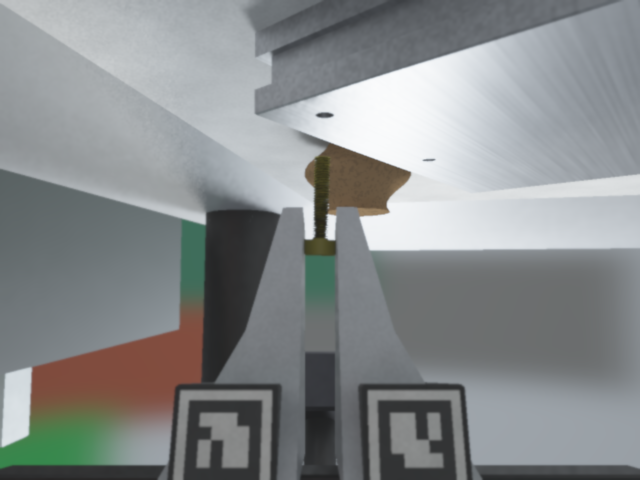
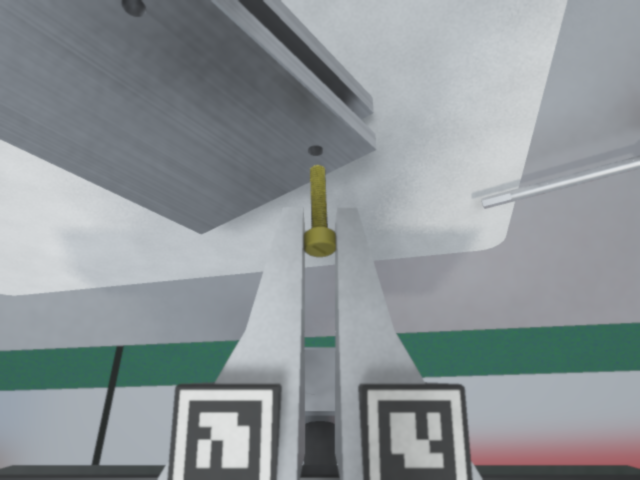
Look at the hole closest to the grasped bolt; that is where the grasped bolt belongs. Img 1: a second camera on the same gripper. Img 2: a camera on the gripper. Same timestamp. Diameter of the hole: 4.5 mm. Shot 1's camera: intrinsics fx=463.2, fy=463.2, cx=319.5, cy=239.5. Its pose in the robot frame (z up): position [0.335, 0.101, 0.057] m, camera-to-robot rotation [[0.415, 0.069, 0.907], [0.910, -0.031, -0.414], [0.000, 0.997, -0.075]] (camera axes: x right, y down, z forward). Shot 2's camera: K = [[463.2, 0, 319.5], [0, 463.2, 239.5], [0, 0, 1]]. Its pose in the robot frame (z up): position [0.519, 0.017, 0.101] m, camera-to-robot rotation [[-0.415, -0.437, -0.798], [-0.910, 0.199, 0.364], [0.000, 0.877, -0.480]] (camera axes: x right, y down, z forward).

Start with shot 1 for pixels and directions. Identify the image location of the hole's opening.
(324, 115)
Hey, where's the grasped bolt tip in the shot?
(322, 157)
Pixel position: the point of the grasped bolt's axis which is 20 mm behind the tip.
(320, 241)
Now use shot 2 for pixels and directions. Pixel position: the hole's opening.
(315, 150)
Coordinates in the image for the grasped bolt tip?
(317, 169)
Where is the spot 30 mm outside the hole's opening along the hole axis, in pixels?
(315, 249)
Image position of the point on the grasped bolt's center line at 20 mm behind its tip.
(319, 237)
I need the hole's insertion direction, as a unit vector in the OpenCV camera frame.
[0.00, -0.88, 0.48]
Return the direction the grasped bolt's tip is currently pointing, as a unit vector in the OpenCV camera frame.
[-0.03, -0.86, 0.52]
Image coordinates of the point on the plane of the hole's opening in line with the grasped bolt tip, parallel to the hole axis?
(317, 142)
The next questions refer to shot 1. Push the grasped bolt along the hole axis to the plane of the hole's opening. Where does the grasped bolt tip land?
(322, 120)
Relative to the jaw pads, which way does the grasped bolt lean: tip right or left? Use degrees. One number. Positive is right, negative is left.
2
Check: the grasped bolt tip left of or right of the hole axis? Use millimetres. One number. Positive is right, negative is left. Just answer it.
-1
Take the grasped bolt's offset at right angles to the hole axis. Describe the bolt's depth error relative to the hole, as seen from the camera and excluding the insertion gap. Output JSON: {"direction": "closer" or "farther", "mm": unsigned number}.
{"direction": "farther", "mm": 4}
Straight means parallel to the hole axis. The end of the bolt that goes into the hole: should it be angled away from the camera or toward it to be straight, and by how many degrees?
Away from the camera, 2°
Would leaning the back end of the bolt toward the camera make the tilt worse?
No
